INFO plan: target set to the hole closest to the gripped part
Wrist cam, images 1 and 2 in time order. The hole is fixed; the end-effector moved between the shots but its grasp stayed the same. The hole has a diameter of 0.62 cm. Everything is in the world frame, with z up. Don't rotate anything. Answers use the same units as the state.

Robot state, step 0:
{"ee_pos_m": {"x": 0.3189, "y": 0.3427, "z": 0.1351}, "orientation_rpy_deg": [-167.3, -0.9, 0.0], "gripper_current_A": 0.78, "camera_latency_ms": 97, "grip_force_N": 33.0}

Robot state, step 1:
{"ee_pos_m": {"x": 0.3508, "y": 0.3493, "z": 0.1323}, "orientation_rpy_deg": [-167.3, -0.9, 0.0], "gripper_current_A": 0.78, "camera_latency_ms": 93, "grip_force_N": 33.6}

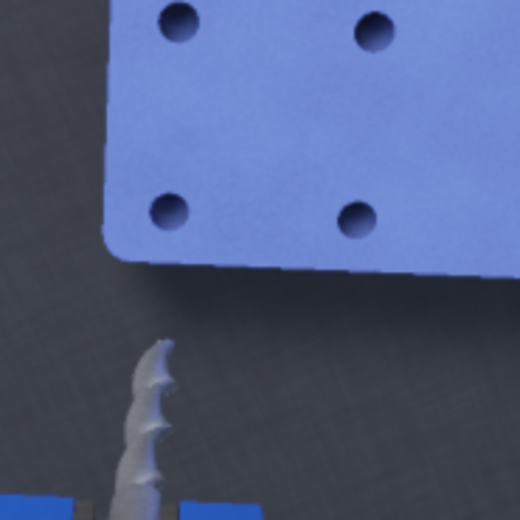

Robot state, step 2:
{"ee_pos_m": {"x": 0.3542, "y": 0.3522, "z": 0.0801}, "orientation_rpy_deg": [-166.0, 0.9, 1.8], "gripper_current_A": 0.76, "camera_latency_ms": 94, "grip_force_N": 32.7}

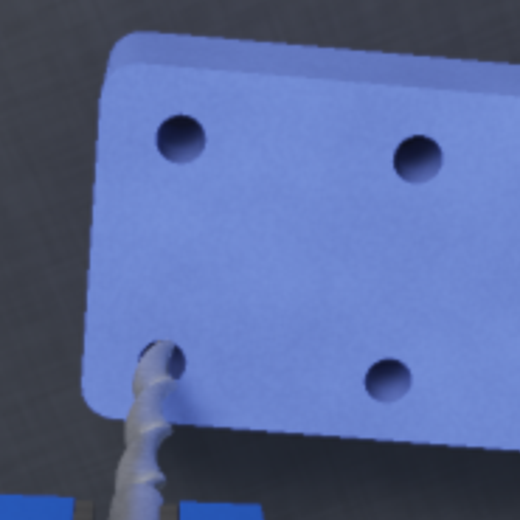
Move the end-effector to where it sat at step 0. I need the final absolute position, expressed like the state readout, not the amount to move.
{"x": 0.3189, "y": 0.3427, "z": 0.1351}
